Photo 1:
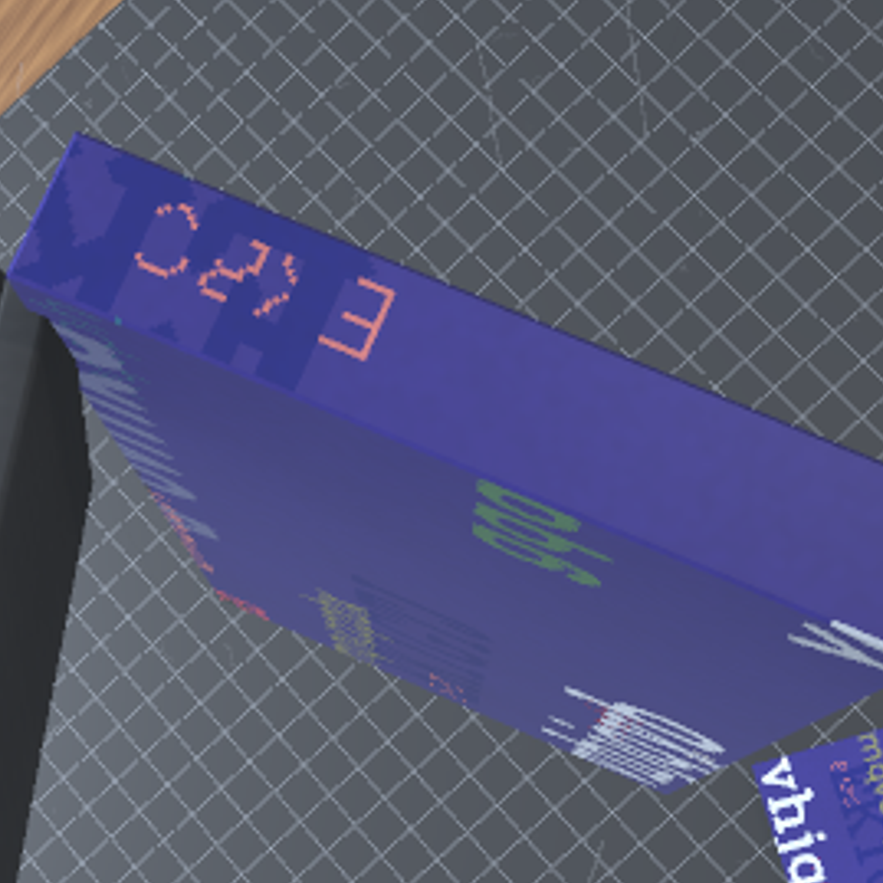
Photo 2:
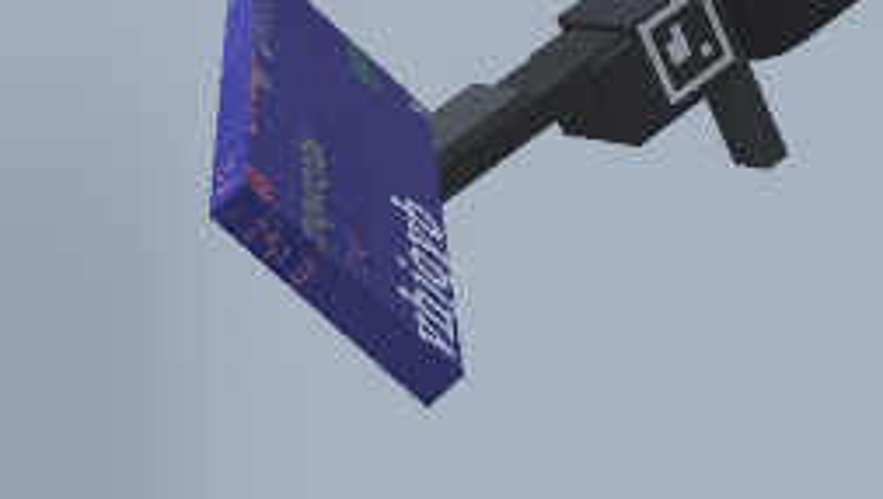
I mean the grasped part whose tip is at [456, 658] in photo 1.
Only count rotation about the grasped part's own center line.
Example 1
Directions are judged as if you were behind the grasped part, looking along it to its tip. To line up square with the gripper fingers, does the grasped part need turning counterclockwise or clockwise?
Counterclockwise

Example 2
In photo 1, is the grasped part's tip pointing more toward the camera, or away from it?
Away
